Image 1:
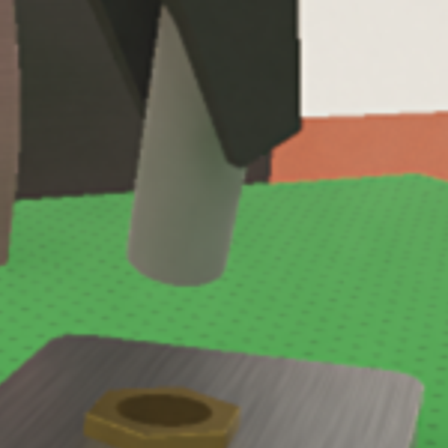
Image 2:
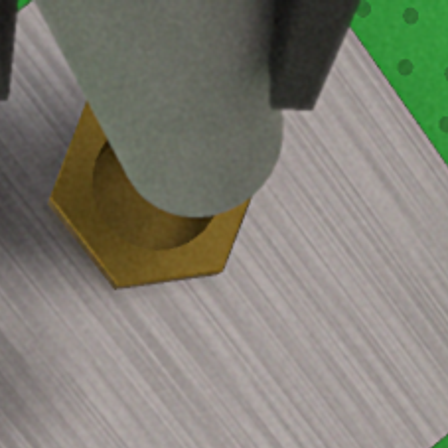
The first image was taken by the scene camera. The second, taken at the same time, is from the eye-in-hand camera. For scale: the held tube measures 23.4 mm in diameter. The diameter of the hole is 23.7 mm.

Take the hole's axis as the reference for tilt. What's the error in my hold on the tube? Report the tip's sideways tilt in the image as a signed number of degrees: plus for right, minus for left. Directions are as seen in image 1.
-5.7°
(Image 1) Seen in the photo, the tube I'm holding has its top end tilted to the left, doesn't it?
No
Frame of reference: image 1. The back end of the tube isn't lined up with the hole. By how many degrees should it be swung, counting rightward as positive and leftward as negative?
-5.7°
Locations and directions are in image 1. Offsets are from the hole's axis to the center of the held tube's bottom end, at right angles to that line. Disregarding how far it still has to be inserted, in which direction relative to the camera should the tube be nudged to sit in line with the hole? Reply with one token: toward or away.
toward
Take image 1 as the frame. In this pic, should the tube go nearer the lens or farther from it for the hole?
Nearer
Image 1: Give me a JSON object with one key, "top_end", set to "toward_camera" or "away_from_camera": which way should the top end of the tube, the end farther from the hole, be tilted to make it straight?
{"top_end": "away_from_camera"}
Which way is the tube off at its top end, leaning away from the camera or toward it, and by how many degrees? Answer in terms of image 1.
Toward the camera, 18.9°
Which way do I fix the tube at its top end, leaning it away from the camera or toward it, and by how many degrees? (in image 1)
Away from the camera, 18.9°
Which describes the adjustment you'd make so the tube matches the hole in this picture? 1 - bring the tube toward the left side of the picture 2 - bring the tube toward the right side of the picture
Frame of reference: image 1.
1
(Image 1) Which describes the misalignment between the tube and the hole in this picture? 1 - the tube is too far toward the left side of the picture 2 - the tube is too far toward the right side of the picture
2
